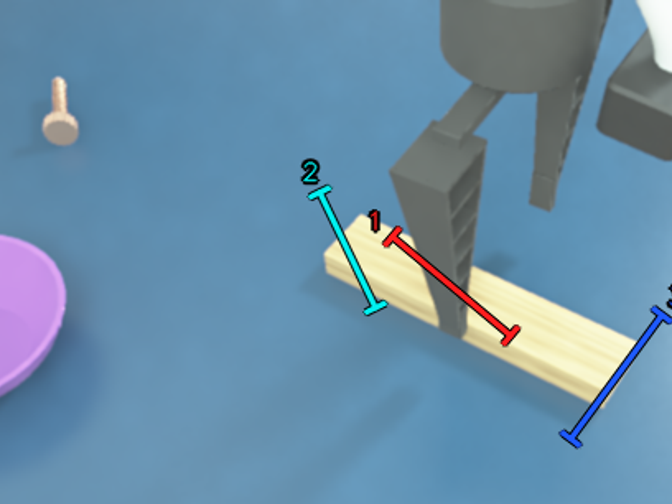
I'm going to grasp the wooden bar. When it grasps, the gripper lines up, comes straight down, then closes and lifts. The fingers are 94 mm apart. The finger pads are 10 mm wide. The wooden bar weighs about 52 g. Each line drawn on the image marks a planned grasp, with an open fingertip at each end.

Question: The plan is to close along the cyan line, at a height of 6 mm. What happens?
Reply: It slips out as the fingers close.
